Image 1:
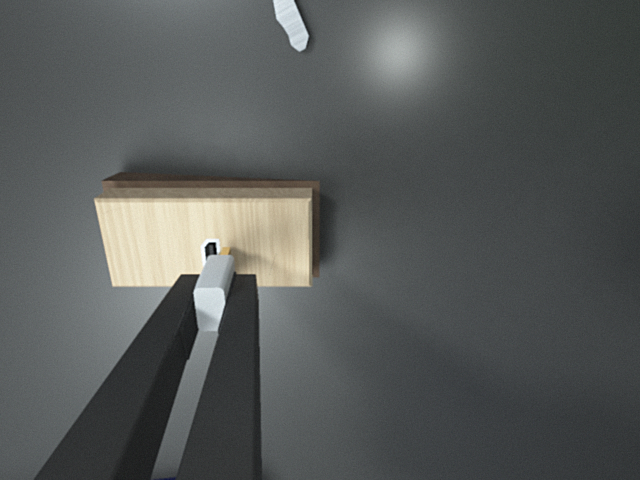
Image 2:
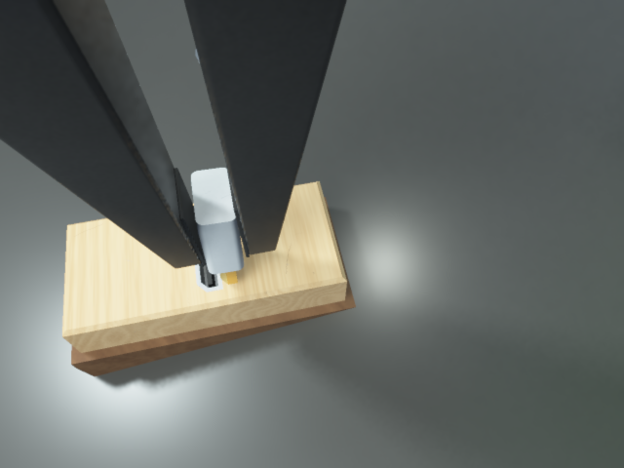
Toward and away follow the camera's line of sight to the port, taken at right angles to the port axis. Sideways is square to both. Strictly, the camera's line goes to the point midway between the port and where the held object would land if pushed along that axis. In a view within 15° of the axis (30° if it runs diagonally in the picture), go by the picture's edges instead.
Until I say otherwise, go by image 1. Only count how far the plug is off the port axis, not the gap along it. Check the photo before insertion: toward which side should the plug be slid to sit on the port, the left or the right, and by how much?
The left, 6 mm

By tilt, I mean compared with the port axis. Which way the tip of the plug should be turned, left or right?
It should be turned to the right.
